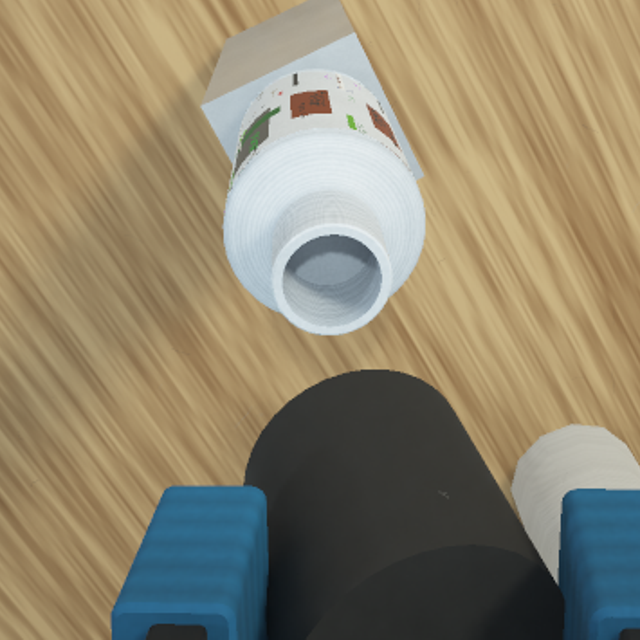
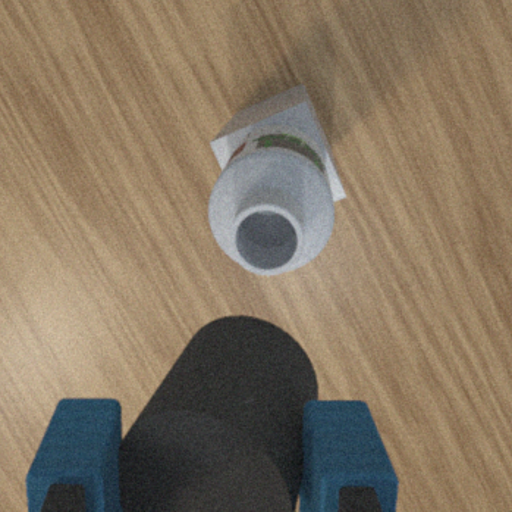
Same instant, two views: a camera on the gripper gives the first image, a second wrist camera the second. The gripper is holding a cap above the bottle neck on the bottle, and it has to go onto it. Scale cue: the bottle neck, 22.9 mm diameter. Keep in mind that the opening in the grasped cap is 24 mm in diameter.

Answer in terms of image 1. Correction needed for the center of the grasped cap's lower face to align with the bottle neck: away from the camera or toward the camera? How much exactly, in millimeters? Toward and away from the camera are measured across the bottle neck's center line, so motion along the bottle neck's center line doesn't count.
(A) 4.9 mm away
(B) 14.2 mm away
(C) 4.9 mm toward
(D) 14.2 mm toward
A
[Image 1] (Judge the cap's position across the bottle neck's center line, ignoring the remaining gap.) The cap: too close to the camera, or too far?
Too close
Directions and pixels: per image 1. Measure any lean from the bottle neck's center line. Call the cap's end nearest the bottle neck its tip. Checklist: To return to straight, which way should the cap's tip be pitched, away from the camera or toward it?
The tip should be pitched 1.6° away from the camera.
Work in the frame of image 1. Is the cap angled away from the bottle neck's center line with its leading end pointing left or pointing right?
Left
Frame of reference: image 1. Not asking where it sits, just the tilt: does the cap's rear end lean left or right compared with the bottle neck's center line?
Right
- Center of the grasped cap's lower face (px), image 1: (357, 469)
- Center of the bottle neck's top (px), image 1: (332, 281)
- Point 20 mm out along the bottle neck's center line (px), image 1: (338, 332)
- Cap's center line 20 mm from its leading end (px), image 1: (404, 597)
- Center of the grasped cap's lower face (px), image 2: (248, 379)
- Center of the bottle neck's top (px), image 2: (266, 240)
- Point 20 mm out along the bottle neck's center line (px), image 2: (261, 266)
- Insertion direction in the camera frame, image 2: [0.15, -0.21, 0.97]
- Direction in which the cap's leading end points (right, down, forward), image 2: [0.30, -0.19, 0.94]
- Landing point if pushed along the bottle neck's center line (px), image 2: (266, 255)
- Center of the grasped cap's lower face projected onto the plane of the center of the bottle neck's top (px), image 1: (330, 257)
